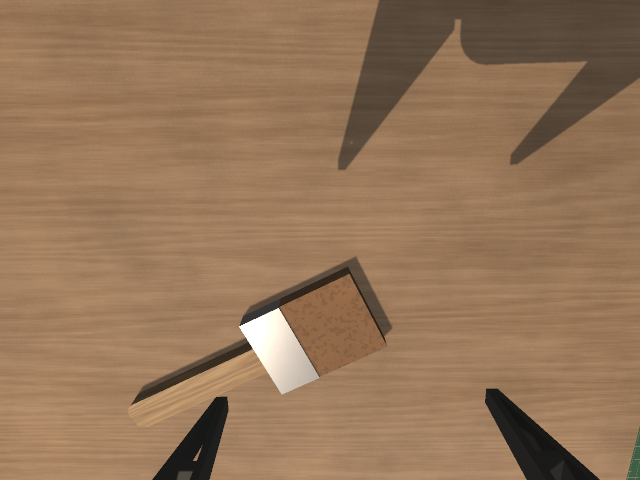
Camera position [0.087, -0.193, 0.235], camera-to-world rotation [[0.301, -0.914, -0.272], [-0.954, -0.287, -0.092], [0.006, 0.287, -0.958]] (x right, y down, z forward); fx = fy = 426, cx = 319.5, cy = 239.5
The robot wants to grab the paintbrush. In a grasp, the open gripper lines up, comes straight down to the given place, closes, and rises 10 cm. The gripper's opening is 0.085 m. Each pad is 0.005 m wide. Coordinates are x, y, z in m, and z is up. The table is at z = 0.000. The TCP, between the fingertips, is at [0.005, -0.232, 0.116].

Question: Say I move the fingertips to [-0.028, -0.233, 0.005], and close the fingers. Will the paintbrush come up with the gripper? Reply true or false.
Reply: false

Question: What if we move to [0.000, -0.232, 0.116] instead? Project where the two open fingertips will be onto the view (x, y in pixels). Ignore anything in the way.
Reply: [224, 414] and [480, 406]

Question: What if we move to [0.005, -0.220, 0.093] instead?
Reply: [207, 355] and [432, 348]

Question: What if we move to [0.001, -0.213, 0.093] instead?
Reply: [189, 358] and [413, 351]

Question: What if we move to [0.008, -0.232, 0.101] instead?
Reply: [238, 369] and [474, 362]

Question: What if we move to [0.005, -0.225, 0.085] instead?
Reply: [225, 347] and [439, 341]
